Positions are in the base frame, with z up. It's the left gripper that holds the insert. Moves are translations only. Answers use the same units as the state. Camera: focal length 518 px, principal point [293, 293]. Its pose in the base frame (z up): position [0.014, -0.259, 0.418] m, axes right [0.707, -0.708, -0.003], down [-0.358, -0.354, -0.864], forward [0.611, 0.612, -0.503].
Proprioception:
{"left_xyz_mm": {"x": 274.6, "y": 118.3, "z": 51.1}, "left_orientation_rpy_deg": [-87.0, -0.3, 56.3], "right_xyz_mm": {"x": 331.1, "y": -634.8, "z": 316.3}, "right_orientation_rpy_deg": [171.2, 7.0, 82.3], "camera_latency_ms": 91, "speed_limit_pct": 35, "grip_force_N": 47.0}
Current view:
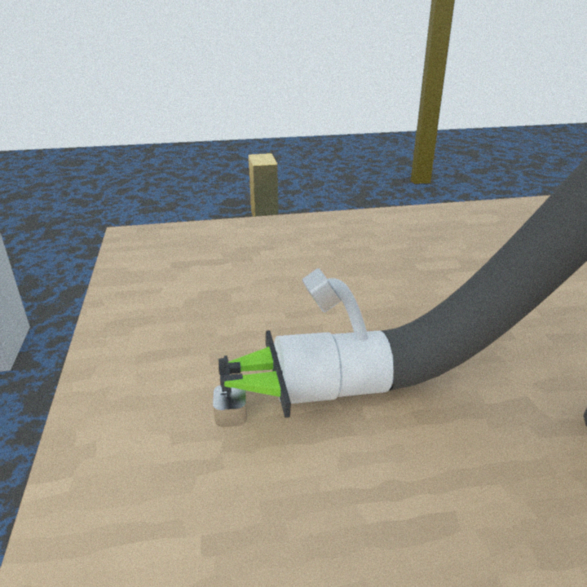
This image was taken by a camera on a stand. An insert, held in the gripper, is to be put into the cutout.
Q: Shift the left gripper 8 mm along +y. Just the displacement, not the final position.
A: {"x": 0.0, "y": 8.0, "z": 0.0}
